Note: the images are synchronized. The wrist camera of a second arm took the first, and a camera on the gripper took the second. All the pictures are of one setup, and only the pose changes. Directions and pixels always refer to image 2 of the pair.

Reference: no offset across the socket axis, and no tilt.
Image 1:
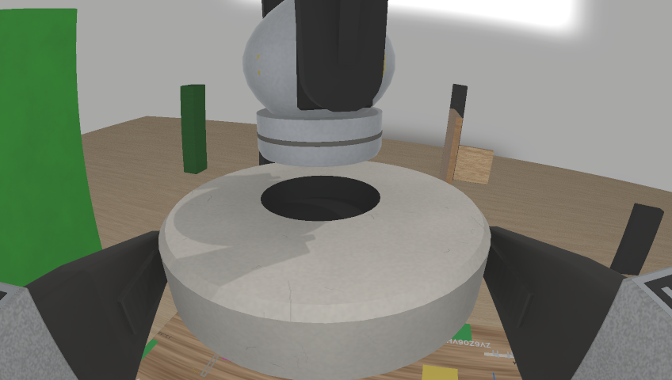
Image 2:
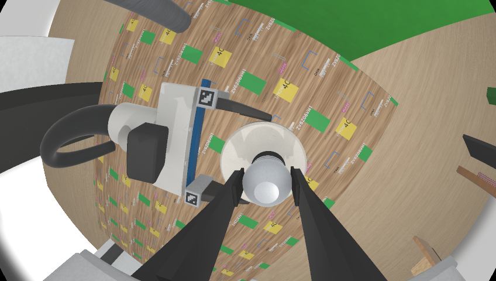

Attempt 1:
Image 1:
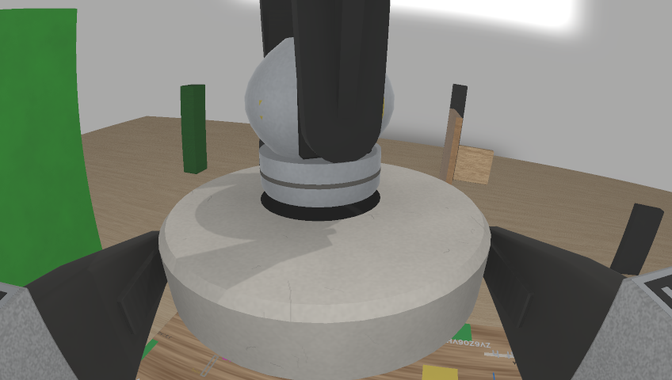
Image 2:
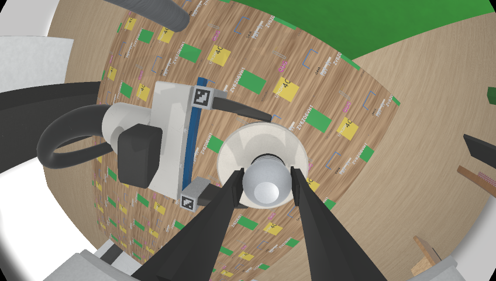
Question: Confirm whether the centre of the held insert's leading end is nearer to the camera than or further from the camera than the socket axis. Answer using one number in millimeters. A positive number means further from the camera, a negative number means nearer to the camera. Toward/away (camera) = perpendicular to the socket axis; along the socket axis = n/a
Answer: 0.1
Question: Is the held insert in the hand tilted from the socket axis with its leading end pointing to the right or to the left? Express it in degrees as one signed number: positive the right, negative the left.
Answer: 0.0

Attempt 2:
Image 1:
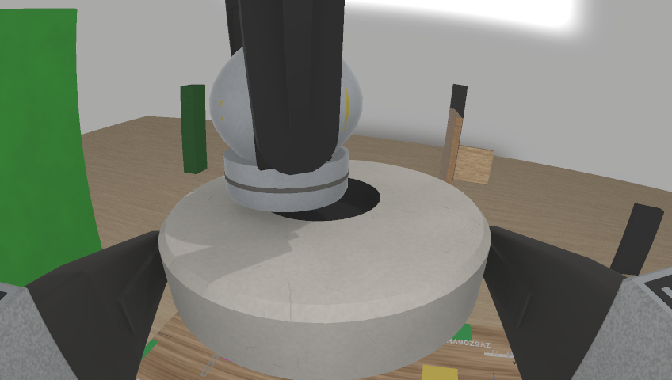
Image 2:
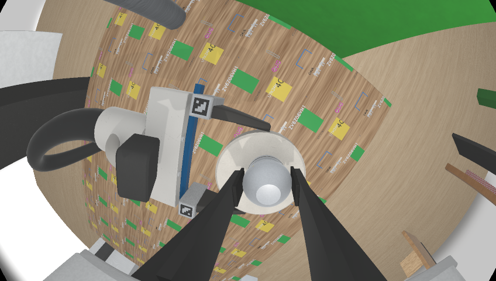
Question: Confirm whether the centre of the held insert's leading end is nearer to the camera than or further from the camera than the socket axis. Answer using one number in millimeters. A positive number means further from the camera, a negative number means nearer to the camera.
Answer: -8.5
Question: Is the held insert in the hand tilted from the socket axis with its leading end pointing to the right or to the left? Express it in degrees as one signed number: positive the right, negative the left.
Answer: -0.8

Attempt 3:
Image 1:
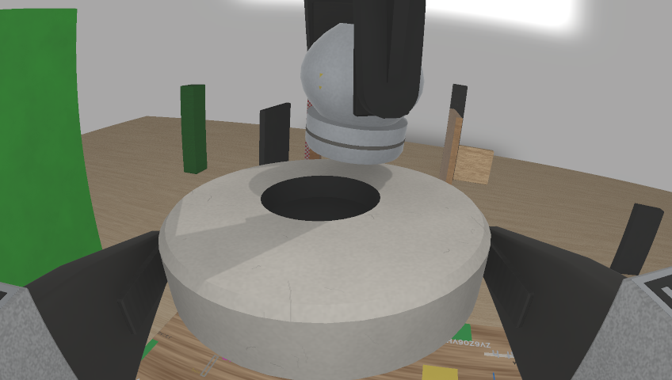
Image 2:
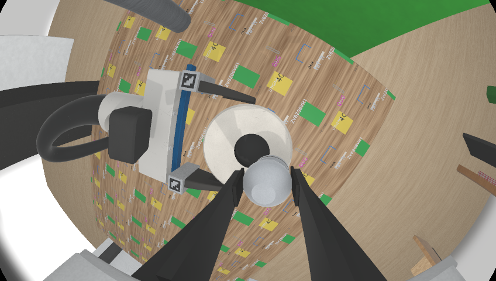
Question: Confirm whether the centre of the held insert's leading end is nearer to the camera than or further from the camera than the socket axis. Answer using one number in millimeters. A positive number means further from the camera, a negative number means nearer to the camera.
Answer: 11.3
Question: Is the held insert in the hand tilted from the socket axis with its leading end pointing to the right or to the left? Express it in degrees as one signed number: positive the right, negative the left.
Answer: 7.1

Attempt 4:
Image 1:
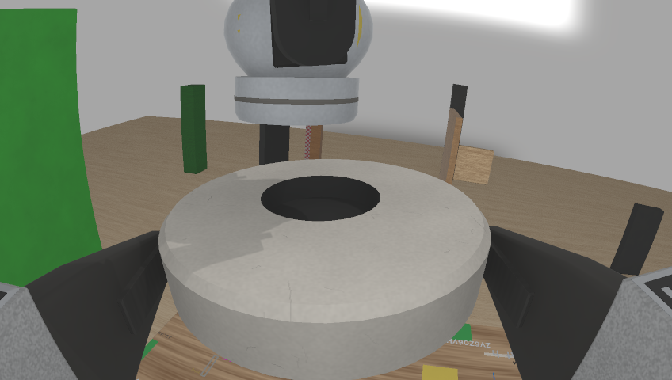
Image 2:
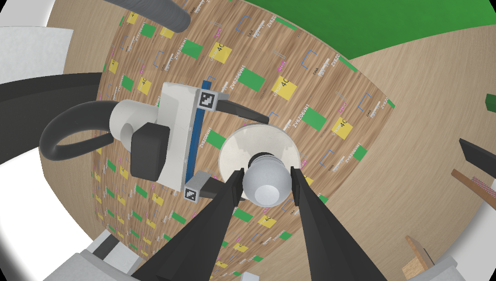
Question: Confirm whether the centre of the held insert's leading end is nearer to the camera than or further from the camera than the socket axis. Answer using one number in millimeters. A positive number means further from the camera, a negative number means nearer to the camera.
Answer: -5.1
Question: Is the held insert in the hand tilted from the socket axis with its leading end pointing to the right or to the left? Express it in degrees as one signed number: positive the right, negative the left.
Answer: -0.9

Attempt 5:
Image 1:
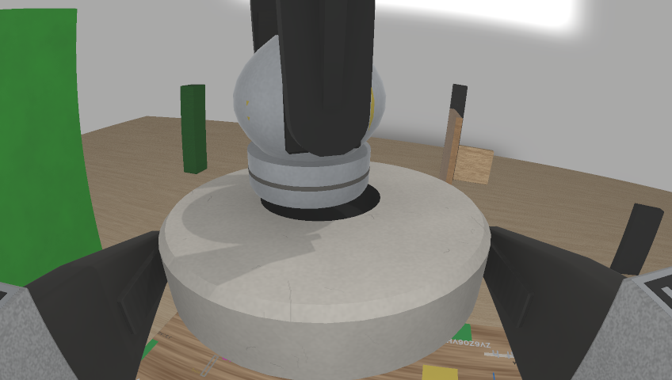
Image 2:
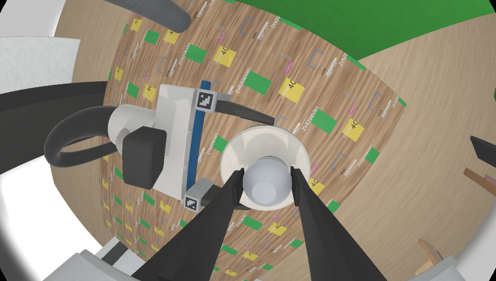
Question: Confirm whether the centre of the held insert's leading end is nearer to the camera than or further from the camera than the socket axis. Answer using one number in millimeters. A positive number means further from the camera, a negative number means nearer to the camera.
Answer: -2.8
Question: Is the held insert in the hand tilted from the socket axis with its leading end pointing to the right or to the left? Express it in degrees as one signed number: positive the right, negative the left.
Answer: 4.0
